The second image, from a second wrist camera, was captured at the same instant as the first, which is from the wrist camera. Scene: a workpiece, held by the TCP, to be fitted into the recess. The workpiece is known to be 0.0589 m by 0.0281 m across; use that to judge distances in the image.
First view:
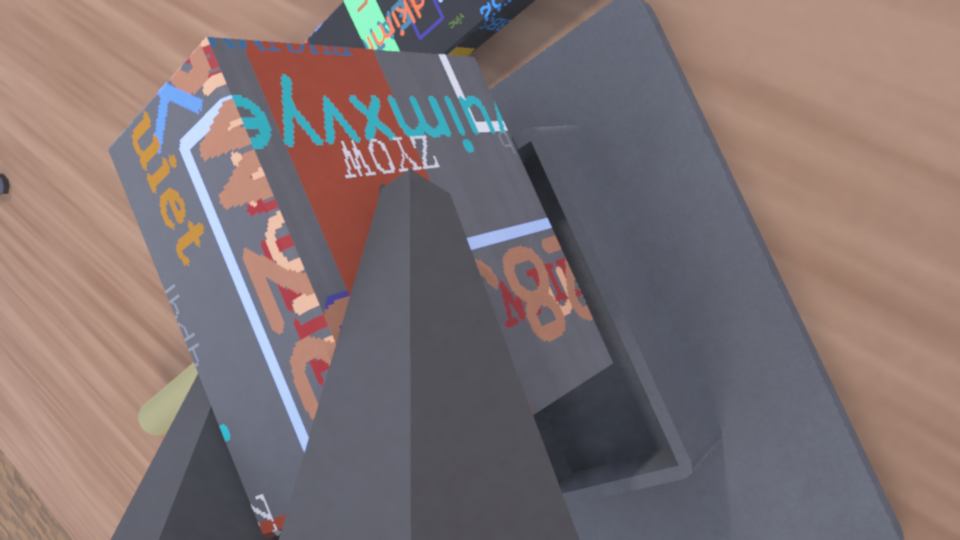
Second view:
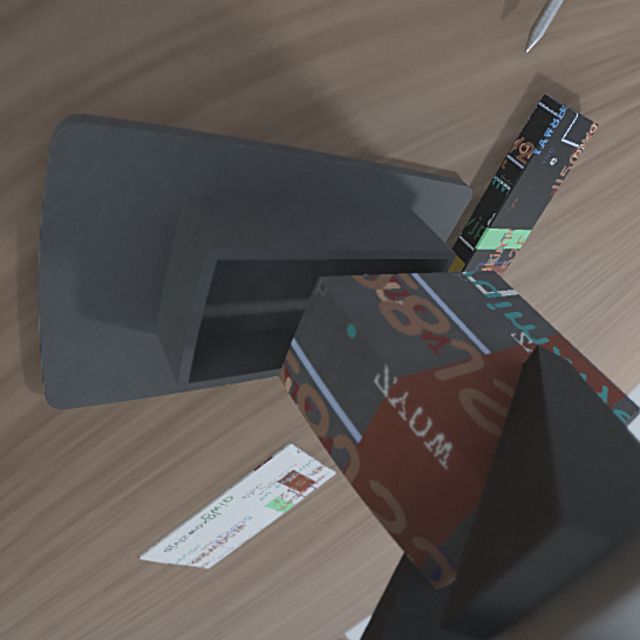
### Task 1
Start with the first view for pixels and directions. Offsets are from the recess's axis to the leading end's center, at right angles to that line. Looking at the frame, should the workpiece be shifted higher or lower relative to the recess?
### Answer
Lower
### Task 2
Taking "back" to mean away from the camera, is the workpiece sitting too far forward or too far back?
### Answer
too far back
